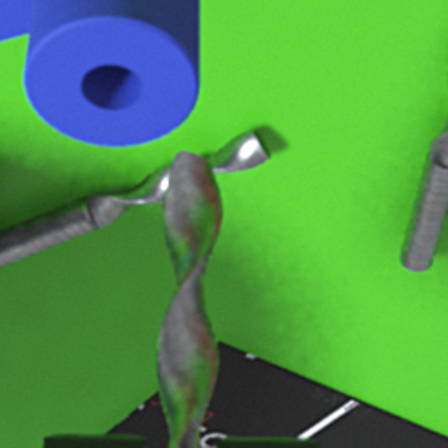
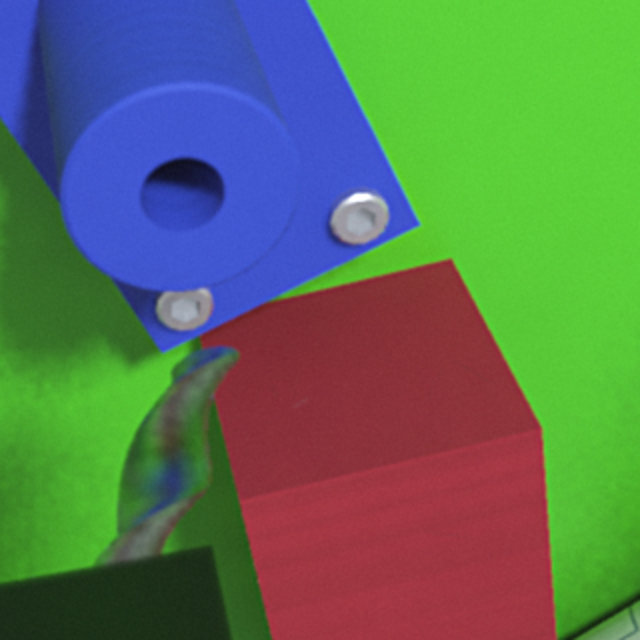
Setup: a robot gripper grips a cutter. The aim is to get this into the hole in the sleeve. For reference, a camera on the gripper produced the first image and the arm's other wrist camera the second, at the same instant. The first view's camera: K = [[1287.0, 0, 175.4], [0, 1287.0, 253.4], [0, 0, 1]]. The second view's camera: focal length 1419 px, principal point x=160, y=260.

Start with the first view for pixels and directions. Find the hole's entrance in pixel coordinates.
x=111, y=87
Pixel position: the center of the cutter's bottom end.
x=194, y=161
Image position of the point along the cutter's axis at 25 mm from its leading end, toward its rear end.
x=185, y=404
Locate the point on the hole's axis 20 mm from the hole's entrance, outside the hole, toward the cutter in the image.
x=101, y=231
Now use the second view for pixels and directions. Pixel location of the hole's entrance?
x=182, y=194
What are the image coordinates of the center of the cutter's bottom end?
x=204, y=365
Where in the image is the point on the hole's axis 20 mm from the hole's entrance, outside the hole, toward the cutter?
x=224, y=351
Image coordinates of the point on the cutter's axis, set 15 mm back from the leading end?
x=155, y=504
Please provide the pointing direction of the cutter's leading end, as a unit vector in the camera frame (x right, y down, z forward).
[0.24, -0.56, 0.80]
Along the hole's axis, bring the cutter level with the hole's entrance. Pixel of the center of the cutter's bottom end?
x=186, y=289
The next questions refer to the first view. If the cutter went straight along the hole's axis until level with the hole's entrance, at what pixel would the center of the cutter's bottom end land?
x=195, y=94
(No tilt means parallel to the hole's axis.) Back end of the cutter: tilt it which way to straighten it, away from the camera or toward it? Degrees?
Toward the camera, 21°
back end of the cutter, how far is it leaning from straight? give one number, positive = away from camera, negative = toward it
+21°
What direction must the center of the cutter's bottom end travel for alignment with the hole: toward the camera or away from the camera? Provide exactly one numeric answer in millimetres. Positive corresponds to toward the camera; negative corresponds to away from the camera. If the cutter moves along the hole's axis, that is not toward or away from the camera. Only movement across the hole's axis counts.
+0.4
